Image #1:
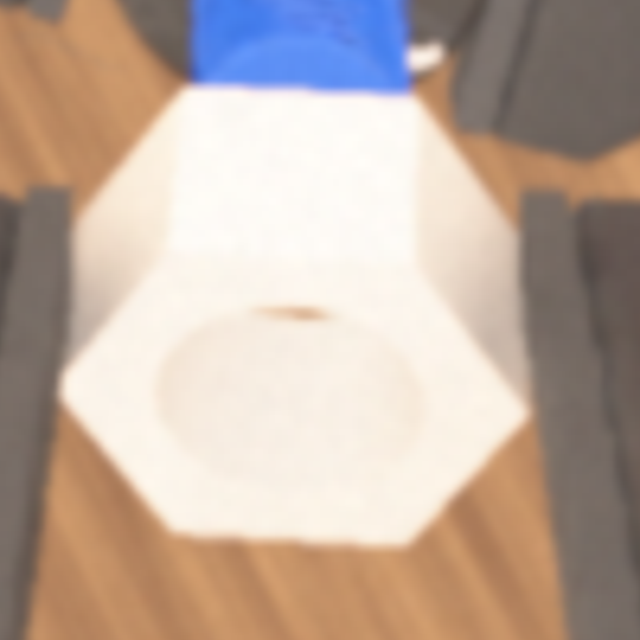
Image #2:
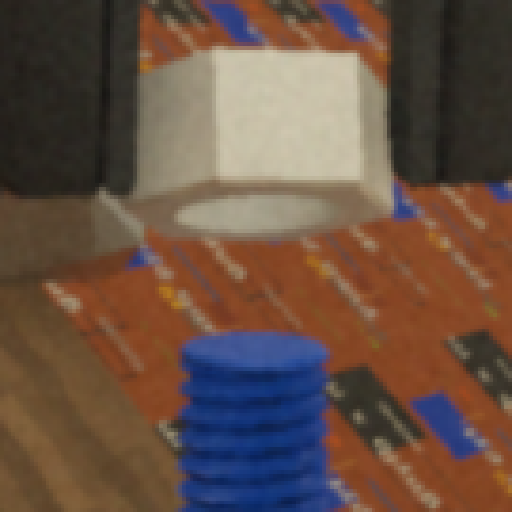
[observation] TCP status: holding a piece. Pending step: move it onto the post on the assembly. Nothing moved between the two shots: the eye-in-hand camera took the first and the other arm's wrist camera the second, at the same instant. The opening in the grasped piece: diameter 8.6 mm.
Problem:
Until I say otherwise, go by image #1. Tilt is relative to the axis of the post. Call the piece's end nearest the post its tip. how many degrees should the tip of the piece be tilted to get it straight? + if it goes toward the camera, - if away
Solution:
-21°
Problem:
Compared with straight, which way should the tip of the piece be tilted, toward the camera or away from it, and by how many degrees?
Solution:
Away from the camera, 21°
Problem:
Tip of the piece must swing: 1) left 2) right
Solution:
1
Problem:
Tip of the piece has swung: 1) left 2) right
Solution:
2
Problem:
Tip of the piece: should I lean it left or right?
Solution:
Left.
